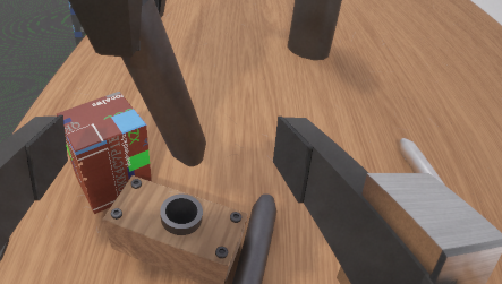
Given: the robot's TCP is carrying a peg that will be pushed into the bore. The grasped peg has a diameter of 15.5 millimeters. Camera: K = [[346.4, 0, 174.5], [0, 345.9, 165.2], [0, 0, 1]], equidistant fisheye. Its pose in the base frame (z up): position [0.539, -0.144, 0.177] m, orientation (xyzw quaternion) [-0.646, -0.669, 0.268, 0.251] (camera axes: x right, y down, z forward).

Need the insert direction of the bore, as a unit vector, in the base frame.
[0.00, 0.00, -1.00]
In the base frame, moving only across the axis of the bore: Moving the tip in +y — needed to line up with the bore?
No
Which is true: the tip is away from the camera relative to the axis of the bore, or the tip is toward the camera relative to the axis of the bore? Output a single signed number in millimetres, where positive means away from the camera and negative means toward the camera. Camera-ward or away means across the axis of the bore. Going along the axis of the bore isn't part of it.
5
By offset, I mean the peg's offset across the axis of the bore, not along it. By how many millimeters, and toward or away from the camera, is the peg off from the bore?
5 mm away from the camera.
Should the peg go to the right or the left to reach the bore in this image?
The left
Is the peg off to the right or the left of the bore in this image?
The right
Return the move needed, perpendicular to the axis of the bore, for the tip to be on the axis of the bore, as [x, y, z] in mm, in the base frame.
[4.9, -4.8, 0.0]
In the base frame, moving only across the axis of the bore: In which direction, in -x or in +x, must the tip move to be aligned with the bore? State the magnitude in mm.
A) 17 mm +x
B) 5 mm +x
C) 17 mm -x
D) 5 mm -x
B
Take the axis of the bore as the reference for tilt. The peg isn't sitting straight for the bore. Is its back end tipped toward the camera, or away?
Toward
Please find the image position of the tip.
[193, 157]
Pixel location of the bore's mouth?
[181, 210]
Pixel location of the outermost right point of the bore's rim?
[197, 211]
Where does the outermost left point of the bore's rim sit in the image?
[165, 210]
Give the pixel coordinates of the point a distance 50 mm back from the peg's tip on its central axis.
[156, 72]
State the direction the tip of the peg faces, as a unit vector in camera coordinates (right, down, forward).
[0.28, 0.53, 0.80]
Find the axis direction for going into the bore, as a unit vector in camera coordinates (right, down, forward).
[0.01, 0.68, 0.73]
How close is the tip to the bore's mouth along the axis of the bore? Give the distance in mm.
33 mm
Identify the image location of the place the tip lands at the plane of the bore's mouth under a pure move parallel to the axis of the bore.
[191, 203]
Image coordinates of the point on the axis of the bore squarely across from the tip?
[181, 165]
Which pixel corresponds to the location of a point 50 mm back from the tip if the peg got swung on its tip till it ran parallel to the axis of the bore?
[196, 54]
